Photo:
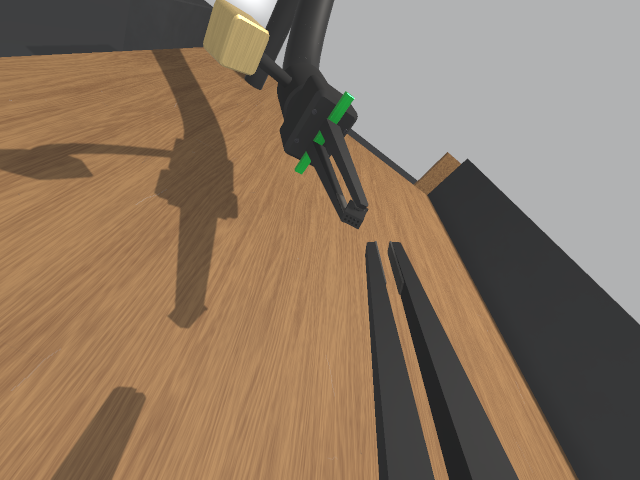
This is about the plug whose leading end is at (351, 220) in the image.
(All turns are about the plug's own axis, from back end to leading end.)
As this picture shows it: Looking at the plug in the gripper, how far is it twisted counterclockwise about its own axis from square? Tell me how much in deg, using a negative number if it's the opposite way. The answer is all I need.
13
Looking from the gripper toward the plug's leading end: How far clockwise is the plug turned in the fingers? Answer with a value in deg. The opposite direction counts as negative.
13
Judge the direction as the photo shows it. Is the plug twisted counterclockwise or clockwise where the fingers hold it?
Counterclockwise
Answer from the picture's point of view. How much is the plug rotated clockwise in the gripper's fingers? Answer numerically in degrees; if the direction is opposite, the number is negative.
-13
